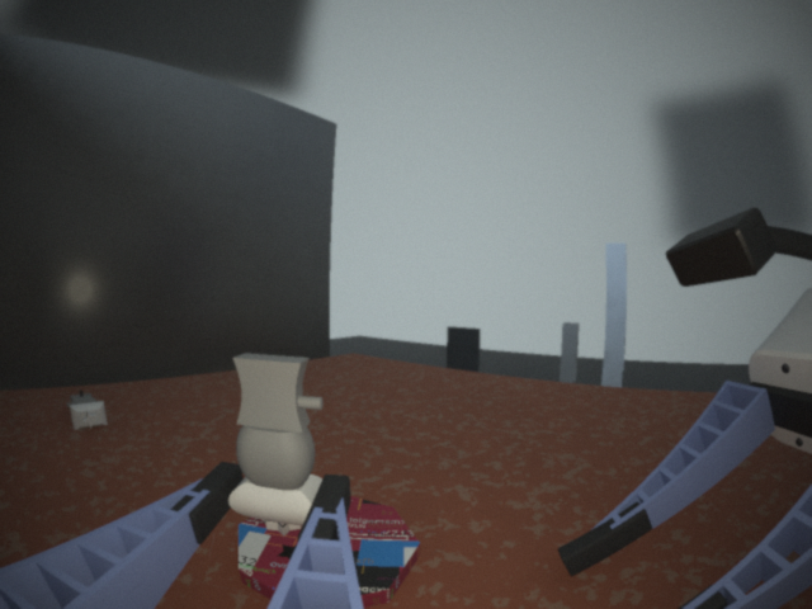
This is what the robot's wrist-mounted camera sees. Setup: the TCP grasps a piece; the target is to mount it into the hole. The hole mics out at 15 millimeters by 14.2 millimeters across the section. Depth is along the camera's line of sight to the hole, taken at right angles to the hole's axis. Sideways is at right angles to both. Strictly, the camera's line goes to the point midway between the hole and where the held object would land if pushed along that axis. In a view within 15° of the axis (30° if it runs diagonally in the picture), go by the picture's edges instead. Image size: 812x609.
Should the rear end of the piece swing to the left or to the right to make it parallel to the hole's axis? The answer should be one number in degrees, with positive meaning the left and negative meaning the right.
1
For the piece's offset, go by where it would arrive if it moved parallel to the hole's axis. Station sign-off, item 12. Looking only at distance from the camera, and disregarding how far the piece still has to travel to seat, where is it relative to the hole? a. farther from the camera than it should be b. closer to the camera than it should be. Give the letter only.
b
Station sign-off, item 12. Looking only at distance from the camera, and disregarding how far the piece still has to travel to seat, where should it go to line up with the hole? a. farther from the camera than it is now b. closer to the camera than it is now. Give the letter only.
a
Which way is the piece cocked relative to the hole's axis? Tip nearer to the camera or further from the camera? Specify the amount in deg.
0°
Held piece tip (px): (283, 526)
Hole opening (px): (292, 552)
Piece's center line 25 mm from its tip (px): (278, 477)
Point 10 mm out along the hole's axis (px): (289, 536)
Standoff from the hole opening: 19.2 mm
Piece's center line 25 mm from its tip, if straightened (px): (276, 477)
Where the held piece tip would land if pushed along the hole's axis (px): (289, 557)
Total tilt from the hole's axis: 1°
